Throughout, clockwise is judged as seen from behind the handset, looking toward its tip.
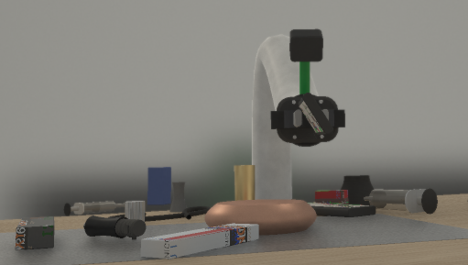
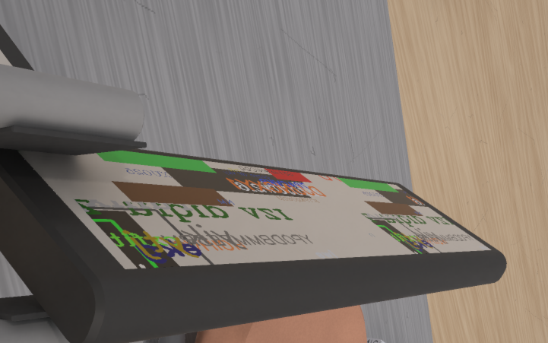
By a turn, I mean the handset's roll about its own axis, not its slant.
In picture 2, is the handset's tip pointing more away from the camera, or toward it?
Away
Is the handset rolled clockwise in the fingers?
Yes
